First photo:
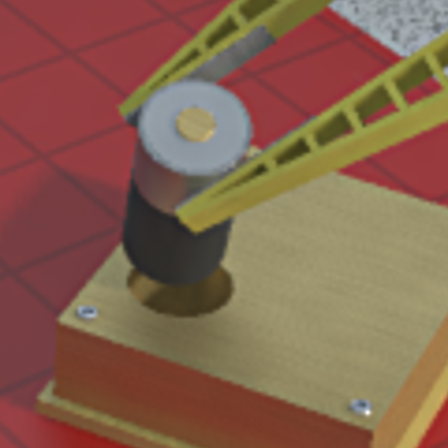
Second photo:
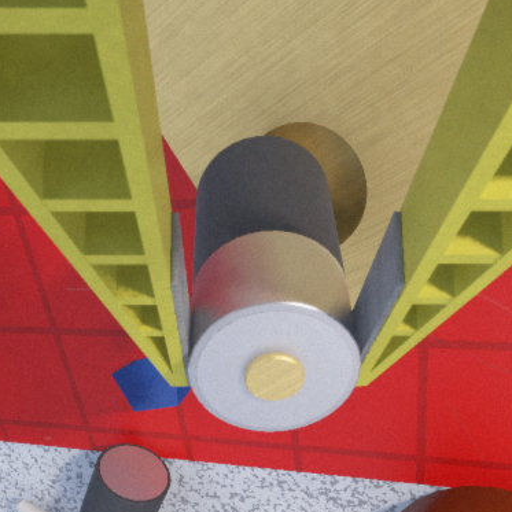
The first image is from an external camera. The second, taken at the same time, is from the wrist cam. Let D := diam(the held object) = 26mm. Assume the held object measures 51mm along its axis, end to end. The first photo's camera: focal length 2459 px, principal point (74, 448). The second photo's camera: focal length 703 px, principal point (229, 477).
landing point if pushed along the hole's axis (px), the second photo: (275, 186)
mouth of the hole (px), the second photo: (302, 192)
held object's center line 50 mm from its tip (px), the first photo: (195, 126)

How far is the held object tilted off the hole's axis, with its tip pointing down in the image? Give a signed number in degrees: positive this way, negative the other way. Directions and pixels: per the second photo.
-9

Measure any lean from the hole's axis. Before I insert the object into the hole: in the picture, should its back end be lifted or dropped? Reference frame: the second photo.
Lifted
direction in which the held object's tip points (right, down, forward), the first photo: [-0.06, 0.45, 0.89]
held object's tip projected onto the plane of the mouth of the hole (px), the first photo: (171, 270)

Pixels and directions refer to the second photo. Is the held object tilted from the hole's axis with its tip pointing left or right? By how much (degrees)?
left, 20°

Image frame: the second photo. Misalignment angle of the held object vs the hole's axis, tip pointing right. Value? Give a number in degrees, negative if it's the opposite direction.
-20

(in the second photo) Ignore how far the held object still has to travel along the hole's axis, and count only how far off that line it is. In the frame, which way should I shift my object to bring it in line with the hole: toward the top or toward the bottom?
bottom

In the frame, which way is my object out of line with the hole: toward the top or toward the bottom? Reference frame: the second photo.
top
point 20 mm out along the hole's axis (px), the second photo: (273, 229)
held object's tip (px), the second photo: (262, 201)
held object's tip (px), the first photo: (174, 240)
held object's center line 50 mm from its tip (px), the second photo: (274, 374)
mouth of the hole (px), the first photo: (180, 283)
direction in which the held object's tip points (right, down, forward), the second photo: [-0.01, -0.77, 0.64]
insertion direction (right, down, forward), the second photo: [0.34, -0.62, 0.71]
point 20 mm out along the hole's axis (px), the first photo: (186, 217)
